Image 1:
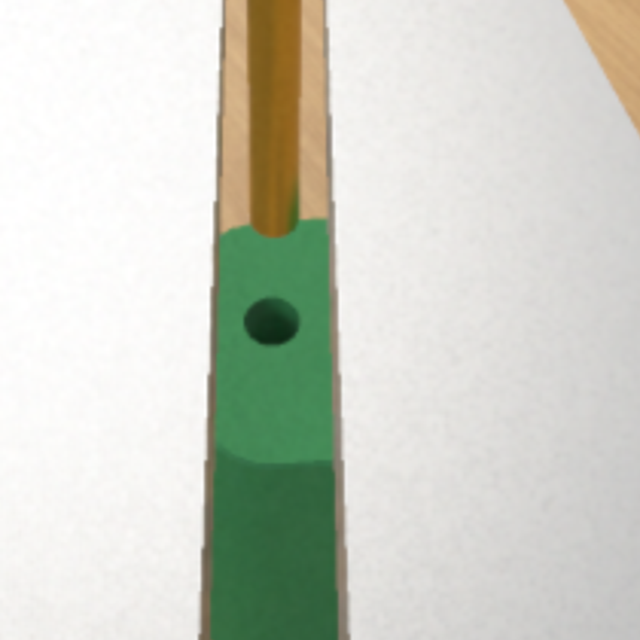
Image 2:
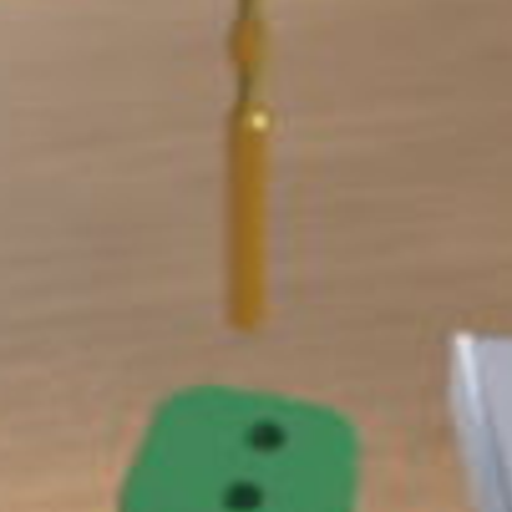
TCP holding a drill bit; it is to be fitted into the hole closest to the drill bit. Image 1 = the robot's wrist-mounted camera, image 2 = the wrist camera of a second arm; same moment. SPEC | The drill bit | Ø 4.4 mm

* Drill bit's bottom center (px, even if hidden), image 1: (274, 220)
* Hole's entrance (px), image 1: (271, 321)
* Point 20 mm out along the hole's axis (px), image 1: (271, 183)
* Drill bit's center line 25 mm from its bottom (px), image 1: (274, 21)
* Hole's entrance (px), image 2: (264, 436)
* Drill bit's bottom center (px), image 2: (244, 322)
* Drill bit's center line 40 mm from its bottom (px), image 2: (246, 46)
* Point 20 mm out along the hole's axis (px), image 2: (266, 316)
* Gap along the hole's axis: 18.5 mm
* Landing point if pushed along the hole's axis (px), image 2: (243, 432)
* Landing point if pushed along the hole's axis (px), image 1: (274, 346)
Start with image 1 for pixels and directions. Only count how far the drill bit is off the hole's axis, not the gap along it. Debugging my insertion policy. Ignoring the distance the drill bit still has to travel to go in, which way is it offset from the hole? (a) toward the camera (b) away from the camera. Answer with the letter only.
a
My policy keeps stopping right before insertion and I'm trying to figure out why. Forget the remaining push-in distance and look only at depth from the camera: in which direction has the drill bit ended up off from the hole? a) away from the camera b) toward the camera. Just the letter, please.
b
